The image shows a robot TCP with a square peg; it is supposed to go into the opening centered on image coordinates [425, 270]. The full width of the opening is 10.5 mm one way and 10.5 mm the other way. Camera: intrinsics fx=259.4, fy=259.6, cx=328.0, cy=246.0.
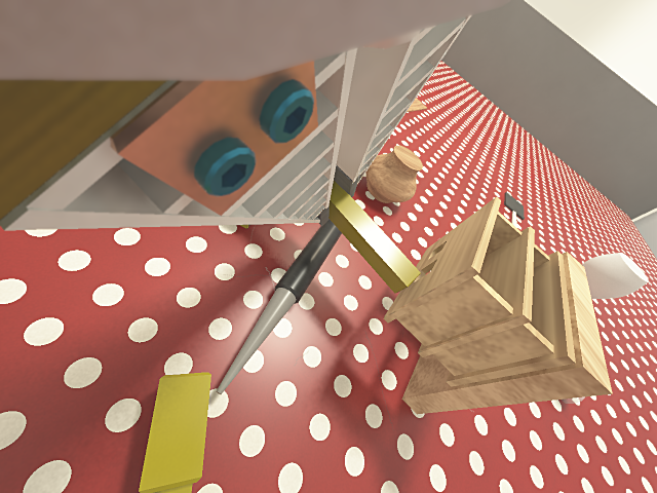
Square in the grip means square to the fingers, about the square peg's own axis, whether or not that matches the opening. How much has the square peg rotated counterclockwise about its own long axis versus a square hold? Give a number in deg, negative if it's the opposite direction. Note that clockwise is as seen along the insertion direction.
25
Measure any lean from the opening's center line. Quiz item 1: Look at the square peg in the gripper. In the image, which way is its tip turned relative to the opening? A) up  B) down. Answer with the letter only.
B
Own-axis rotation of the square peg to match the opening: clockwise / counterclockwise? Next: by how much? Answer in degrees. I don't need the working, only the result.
13 degrees counterclockwise
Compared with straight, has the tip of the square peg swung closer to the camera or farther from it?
closer
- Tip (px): (408,283)
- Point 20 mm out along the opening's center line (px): (392,238)
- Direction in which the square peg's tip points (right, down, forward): [0.64, 0.75, -0.17]
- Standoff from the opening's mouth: 1.5 mm
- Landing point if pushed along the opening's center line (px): (410,286)
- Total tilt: 6 degrees
